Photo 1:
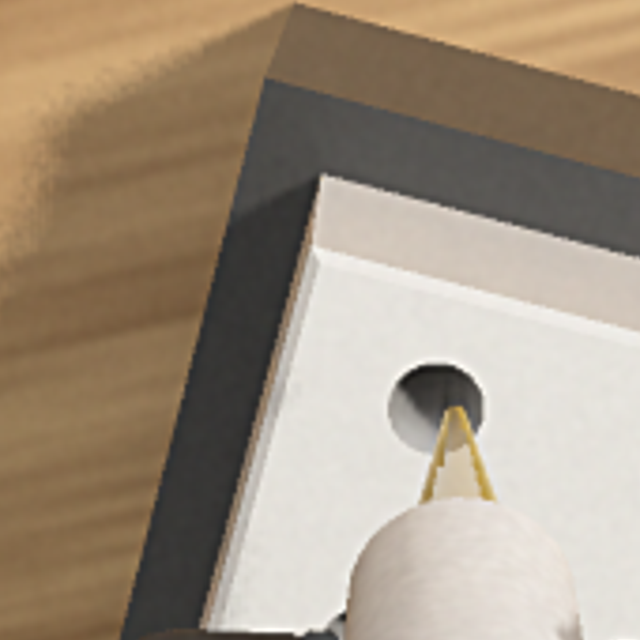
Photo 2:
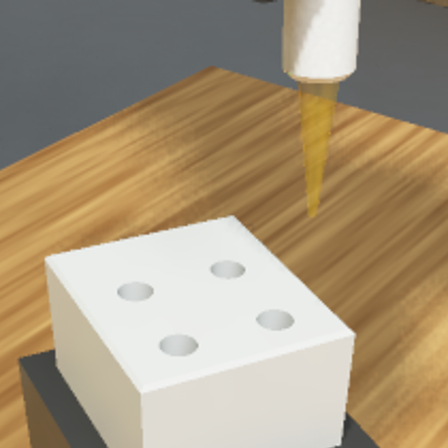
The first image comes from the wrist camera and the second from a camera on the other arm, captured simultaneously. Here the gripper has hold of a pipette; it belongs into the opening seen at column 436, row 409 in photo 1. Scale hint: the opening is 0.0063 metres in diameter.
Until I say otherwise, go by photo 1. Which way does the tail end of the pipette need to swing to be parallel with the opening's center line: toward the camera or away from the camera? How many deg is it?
toward, 4 degrees
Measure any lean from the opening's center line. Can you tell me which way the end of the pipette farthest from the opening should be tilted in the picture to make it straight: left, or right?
Right
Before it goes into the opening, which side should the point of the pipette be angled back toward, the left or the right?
It should be angled back toward the left.
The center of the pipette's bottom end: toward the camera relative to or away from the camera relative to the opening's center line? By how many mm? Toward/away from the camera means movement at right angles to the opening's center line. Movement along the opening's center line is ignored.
toward, 6.5 mm
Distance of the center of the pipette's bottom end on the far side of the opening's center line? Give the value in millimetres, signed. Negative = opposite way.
-6.5
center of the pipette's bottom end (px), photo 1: [455, 416]
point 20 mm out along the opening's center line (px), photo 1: [446, 522]
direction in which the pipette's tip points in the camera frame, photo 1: [0.04, -0.32, 0.95]
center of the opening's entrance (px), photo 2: [275, 319]
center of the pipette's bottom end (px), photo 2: [312, 215]
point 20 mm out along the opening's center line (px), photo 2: [282, 206]
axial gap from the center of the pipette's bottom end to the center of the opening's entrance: 21.3 mm
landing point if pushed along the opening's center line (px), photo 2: [301, 337]
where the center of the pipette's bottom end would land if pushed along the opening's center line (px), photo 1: [442, 311]
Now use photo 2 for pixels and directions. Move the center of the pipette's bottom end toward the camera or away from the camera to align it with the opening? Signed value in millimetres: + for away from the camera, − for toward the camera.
4.7
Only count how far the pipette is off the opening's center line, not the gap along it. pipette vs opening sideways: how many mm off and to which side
4.5 mm, right
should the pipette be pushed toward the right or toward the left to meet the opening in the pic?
toward the left
